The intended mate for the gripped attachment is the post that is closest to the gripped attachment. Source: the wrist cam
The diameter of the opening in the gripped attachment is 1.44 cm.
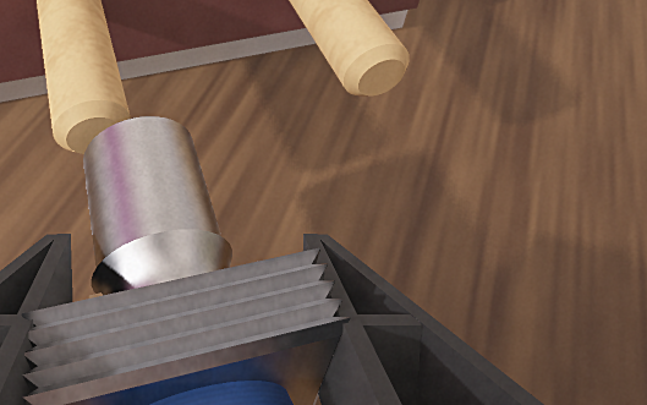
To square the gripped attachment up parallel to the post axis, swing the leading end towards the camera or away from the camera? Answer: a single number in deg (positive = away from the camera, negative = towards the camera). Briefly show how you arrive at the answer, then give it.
Leading end at x=138, y=153
30 mm back along its center line: x=175, y=328
If it were straight, that would be at x=182, y=327
The difference has a component of 0.5 px towards the camera
At about 3.08 px/mm, that's 0.5 / 3.08 = 0.2 mm
Its tail end leans asin(0.2 / 30) = 0° that way
So: 0
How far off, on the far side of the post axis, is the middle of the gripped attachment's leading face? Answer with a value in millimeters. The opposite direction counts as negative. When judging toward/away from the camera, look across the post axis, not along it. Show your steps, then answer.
Leading end at x=138, y=153, post at x=94, y=136
Gap along the axis ≈ 3.0 mm
Pushed straight on, it lands at x=135, y=139
Its miss has a component of 13.0 px away from the camera
Scale that way ≈ 3.72 px/mm
Offset = 13.0 / 3.72 = 3.5 mm
So: 3.5
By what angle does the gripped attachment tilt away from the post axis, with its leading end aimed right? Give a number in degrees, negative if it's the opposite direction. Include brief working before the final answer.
Leading end at x=138, y=153
30 mm back along its center line: x=175, y=328
If it were straight, that would be at x=182, y=327
The difference has a component of 7.4 px left
At about 7.51 px/mm, that's 7.4 / 7.51 = 1.0 mm
Its tail end leans asin(1.0 / 30) = 2° that way, so its leading end points right
So: 2
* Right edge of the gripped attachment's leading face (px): x=192, y=141
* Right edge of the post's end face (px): x=121, y=129
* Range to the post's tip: 10.3 cm
